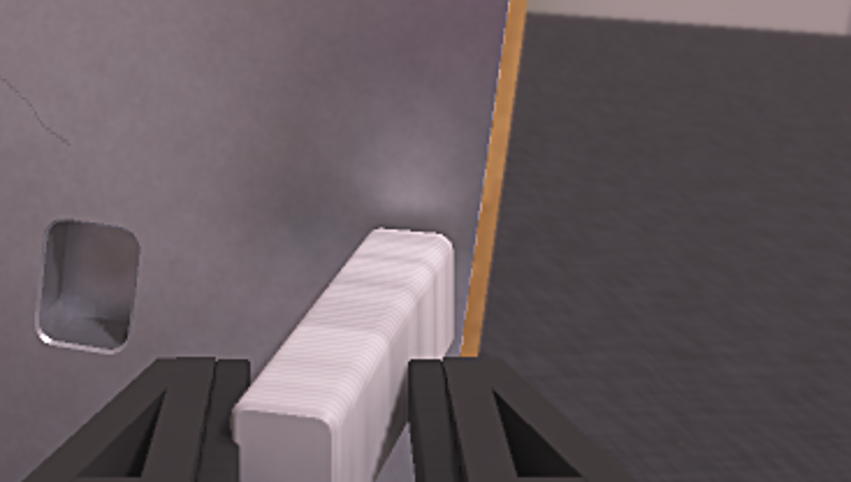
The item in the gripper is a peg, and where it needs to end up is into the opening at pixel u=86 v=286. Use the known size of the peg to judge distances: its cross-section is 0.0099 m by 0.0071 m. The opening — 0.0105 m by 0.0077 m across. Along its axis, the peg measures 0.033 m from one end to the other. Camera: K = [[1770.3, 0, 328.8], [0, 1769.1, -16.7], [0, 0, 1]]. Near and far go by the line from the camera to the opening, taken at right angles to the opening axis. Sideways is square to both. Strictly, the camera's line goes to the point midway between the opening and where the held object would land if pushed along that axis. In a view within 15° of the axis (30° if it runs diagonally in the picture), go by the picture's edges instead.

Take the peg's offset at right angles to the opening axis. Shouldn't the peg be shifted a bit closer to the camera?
No
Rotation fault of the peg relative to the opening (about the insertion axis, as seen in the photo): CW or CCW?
CCW
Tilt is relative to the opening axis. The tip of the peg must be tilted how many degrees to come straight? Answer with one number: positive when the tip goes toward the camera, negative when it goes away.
-8°
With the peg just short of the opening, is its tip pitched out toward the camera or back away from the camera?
Out toward the camera
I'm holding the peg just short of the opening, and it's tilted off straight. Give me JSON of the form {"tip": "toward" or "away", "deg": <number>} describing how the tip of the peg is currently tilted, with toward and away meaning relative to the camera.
{"tip": "toward", "deg": 8}
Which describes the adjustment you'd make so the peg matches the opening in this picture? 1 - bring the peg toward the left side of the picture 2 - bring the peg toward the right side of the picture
1
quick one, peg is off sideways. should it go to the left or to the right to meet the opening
to the left
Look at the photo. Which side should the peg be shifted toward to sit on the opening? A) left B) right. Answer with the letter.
A
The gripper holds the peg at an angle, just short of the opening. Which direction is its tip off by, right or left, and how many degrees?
Right, 6 degrees
